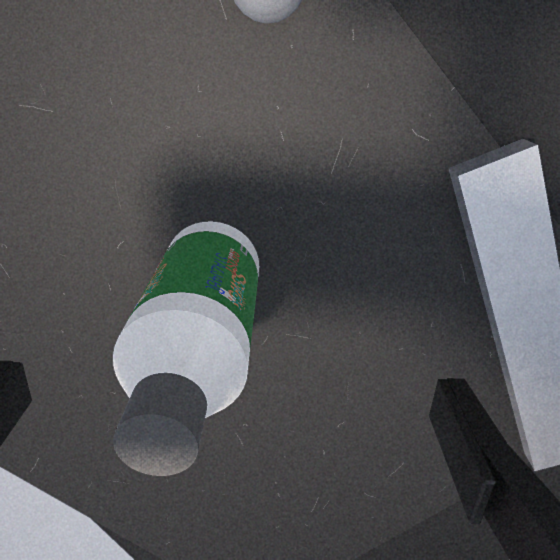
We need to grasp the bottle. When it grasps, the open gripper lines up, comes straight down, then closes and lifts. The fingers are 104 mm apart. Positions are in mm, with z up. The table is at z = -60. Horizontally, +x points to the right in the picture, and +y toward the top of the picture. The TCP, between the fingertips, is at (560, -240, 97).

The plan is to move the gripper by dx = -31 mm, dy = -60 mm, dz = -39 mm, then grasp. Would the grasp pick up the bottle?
No

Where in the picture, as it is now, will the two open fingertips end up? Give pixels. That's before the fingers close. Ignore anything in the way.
(35, 436) and (301, 446)

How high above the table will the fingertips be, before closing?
118 mm

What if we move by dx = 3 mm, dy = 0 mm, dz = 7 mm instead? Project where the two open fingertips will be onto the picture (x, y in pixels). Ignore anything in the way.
(25, 399) and (450, 416)
